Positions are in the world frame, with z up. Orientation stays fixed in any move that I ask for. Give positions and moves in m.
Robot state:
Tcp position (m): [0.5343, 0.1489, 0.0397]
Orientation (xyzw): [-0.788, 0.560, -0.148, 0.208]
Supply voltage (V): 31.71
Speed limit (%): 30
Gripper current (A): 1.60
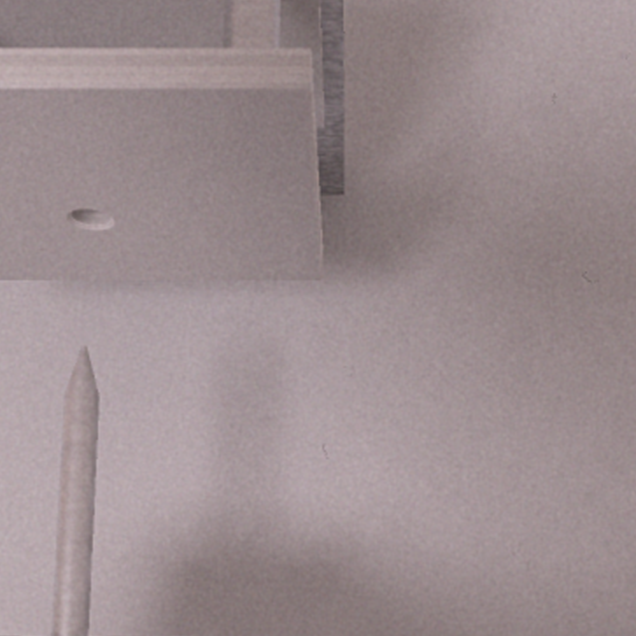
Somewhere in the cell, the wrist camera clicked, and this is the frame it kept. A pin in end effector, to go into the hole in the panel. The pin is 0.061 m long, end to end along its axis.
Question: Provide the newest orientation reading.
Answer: [-0.788, 0.560, -0.148, 0.208]
